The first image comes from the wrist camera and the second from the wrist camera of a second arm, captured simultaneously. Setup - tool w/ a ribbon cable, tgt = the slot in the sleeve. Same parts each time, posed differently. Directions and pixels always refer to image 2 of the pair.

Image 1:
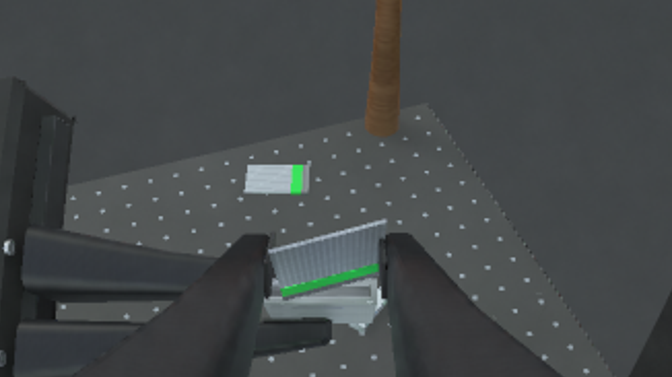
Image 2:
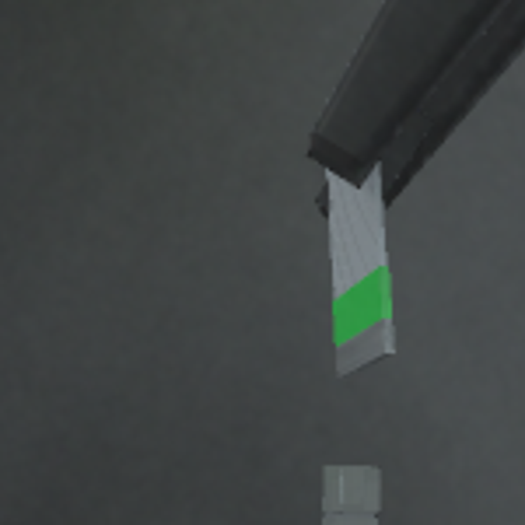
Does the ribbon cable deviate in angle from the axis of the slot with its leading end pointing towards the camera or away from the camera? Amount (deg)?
Away, 1°

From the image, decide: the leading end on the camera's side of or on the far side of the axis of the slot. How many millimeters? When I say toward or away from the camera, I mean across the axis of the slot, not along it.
Far side, 3.0 mm

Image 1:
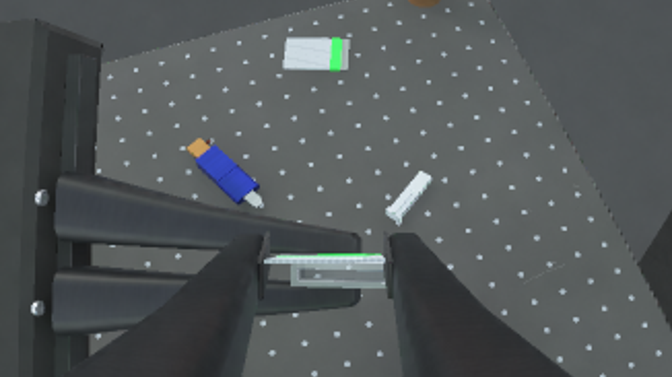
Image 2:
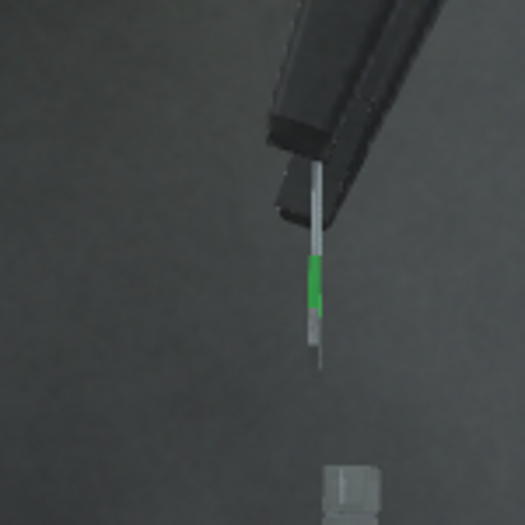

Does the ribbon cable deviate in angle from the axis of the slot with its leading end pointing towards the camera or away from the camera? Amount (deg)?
Towards, 2°

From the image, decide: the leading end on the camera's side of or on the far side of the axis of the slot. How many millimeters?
Camera's side, 3.2 mm

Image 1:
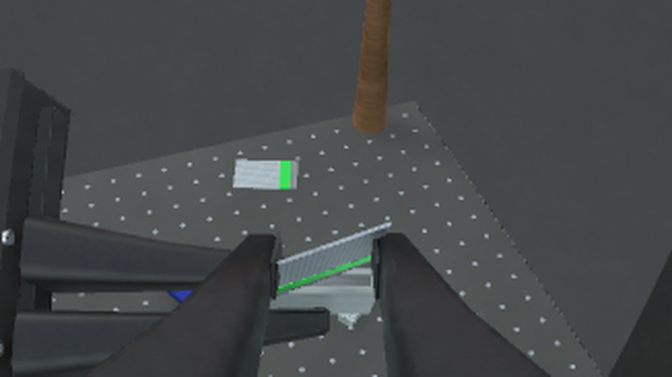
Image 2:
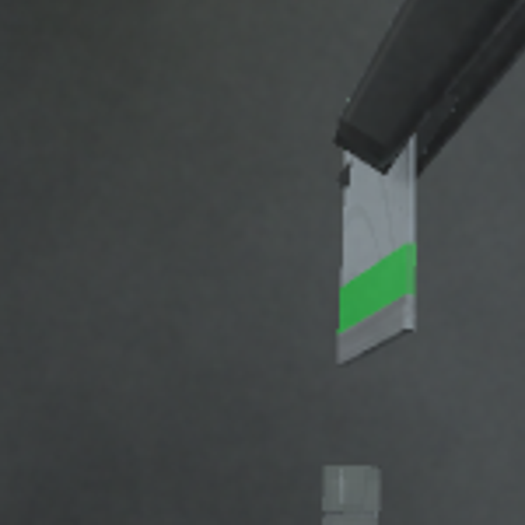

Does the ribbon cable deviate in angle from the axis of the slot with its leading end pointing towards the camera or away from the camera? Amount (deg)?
Towards, 4°

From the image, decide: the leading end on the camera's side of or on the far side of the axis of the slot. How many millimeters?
Camera's side, 0.2 mm
